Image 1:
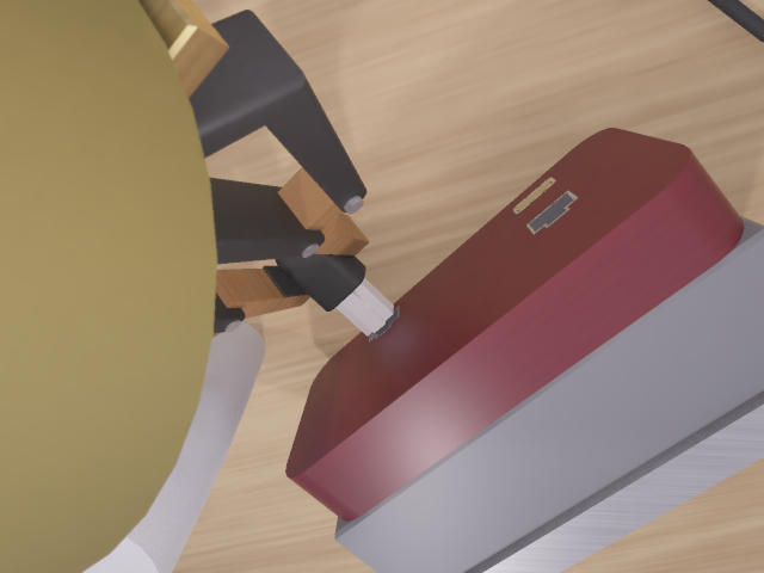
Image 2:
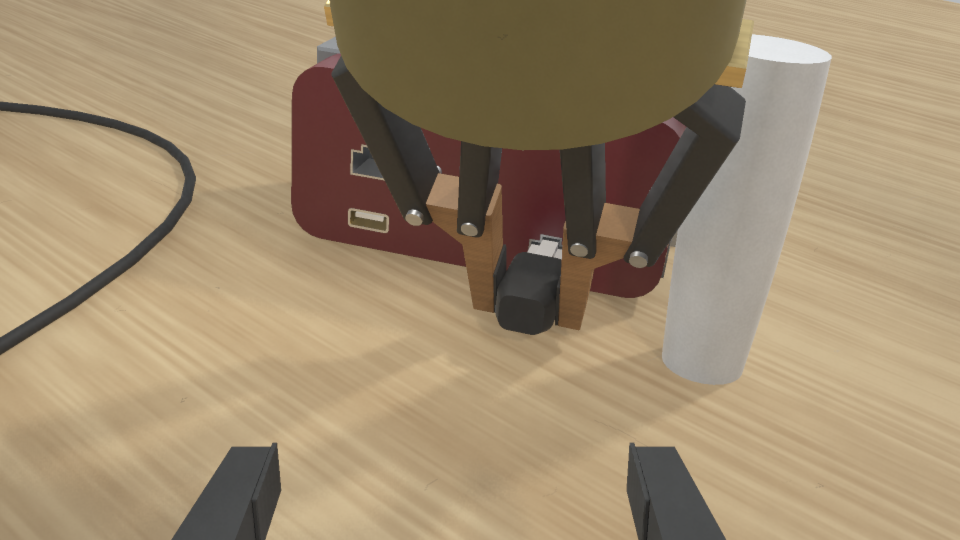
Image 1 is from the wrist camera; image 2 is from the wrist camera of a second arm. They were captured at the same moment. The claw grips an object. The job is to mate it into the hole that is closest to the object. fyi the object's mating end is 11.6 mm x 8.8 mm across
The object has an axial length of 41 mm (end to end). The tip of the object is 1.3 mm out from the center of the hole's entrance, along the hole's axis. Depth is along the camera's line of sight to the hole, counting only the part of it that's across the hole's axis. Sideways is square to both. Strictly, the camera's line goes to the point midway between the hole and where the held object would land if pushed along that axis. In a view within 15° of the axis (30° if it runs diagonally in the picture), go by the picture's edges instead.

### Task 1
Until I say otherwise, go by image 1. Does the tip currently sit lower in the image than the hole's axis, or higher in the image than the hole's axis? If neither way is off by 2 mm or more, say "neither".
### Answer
neither
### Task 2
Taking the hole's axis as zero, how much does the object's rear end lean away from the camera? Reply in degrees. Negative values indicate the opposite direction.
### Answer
0.1
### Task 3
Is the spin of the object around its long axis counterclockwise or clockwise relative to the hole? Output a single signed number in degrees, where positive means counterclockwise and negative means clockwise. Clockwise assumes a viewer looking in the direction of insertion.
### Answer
0.0
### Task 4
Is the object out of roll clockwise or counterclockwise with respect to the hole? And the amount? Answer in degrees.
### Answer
0.0°
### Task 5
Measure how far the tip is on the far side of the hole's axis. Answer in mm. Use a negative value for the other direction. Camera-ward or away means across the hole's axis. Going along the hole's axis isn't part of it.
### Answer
0.1
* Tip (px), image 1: [381, 321]
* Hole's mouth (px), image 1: [384, 323]
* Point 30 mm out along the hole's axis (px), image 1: [316, 260]
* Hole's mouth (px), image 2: [549, 254]
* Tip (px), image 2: [548, 256]
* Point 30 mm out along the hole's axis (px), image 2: [529, 295]
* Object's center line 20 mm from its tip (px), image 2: [536, 283]
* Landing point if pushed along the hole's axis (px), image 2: [549, 255]
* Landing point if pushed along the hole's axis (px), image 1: [384, 323]
